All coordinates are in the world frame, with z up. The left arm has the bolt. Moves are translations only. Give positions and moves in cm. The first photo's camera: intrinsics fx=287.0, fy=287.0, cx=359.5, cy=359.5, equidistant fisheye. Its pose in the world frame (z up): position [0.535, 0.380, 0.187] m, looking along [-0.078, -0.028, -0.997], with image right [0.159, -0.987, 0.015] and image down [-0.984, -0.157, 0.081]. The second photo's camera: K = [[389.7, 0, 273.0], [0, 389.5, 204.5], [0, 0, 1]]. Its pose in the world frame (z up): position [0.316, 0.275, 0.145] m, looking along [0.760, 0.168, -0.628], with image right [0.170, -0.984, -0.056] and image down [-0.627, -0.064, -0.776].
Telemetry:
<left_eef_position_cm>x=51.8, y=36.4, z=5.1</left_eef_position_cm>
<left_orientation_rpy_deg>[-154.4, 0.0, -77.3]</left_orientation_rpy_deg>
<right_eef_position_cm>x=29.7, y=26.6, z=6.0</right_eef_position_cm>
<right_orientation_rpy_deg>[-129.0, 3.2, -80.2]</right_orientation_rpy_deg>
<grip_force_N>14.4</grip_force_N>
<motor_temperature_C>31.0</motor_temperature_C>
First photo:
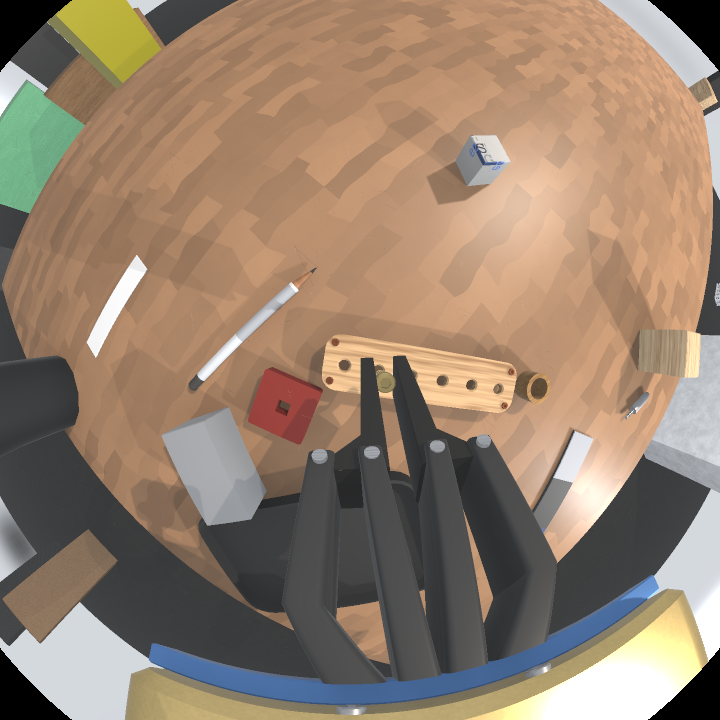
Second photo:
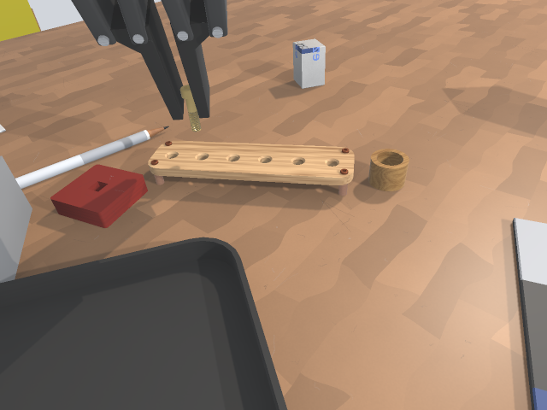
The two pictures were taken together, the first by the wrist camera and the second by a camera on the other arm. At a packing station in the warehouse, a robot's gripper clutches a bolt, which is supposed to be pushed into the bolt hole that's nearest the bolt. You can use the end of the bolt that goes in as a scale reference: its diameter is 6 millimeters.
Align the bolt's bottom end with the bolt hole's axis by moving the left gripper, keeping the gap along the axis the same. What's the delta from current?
x=0.0, y=0.0, z=0.0
